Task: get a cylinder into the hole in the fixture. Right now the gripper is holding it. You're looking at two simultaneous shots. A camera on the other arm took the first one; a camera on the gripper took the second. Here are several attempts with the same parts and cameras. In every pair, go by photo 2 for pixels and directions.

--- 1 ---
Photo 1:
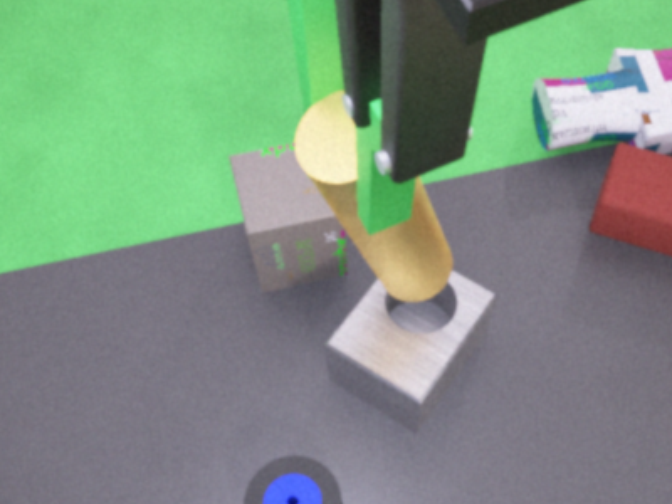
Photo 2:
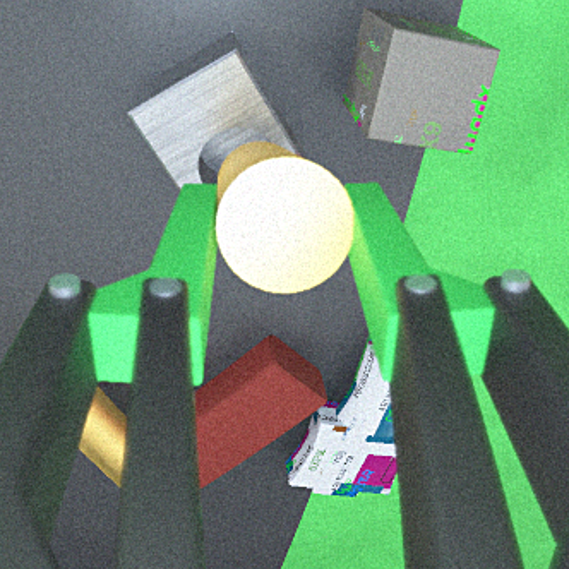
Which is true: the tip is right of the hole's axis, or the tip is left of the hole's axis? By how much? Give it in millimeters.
Right, 6 mm

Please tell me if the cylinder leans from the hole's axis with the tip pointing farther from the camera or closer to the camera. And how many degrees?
Farther, 18°

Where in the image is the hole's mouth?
[238, 165]

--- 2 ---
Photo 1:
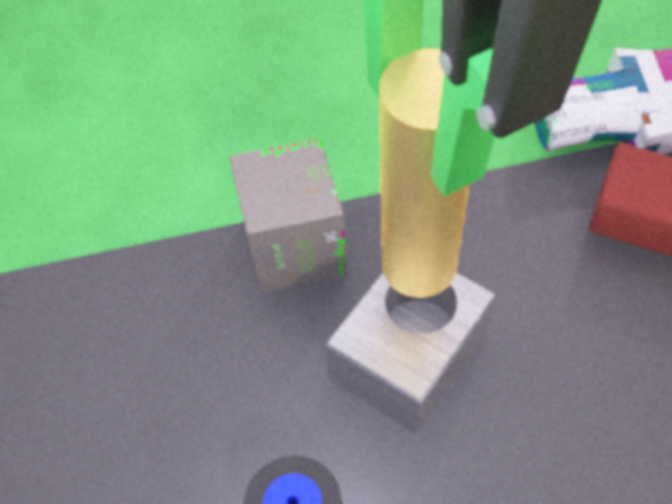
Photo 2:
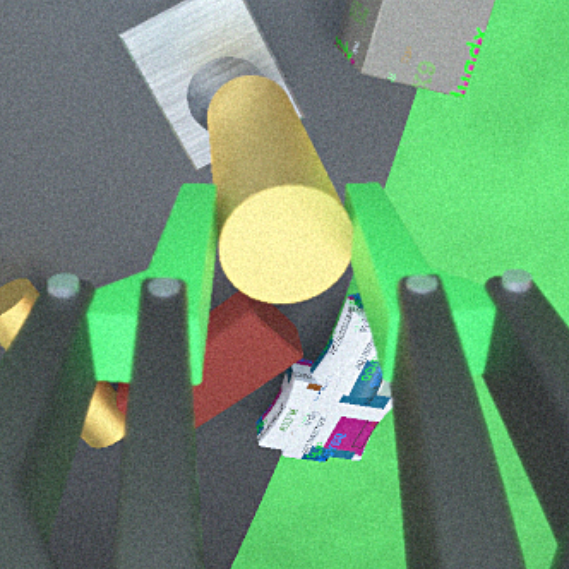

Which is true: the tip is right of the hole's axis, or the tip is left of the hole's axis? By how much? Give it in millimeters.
Right, 5 mm

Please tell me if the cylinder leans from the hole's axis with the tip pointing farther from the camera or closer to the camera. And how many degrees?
Farther, 1°

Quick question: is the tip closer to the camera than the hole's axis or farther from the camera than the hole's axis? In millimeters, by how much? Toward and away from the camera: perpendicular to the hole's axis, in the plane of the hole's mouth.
Farther, 3 mm

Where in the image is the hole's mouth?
[228, 96]

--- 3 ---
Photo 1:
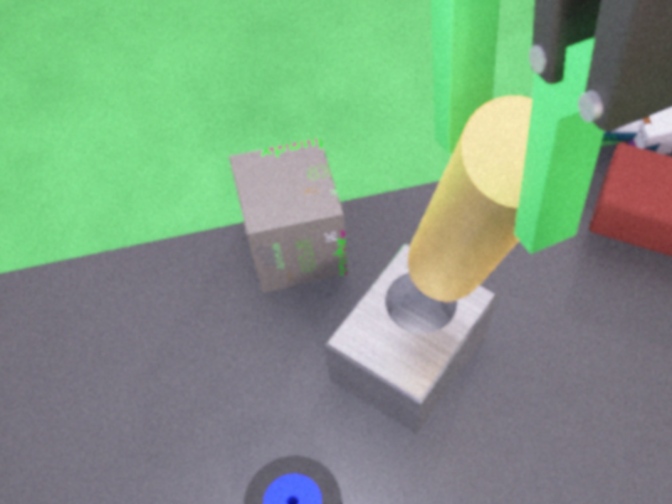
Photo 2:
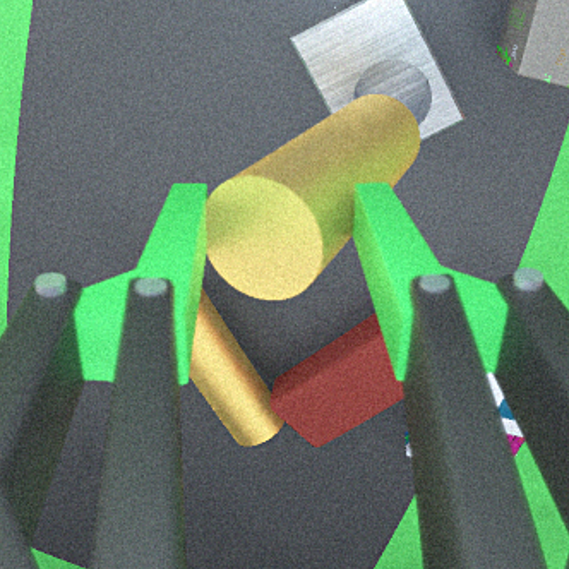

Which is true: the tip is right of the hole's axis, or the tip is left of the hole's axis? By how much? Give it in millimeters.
Left, 5 mm

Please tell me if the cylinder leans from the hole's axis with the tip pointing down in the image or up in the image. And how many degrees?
Down, 1°

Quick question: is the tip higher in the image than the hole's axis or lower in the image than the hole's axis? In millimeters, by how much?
Lower, 5 mm

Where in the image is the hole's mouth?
[392, 98]

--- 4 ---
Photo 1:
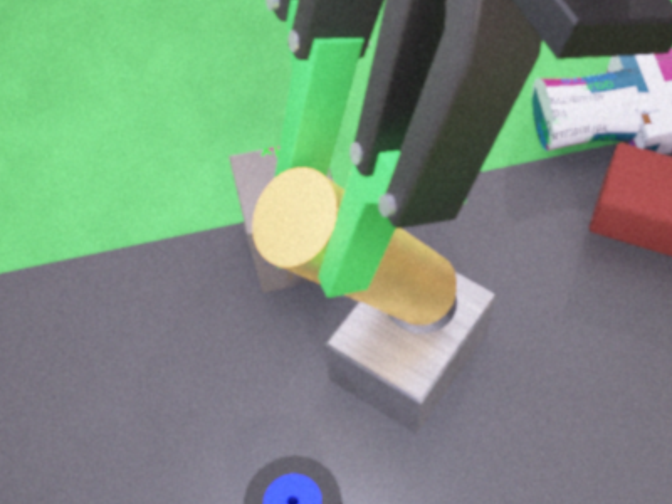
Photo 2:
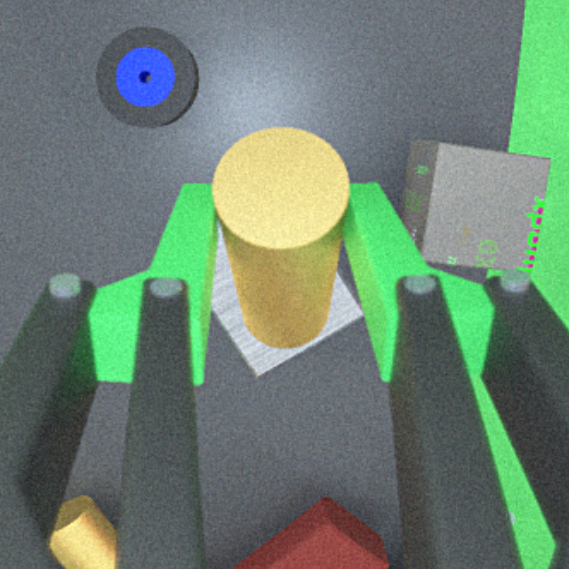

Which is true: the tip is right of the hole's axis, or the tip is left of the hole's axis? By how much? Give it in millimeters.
0 mm

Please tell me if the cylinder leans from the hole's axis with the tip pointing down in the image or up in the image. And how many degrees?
Down, 32°

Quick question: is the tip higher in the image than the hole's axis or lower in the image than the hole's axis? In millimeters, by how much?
0 mm

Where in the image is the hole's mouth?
[284, 299]
